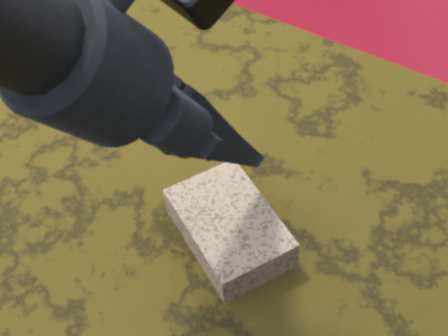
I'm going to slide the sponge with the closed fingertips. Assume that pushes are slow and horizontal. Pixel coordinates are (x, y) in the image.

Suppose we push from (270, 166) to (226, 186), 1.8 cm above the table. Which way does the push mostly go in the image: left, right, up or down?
left

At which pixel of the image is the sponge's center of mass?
(229, 227)

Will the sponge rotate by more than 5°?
Yes
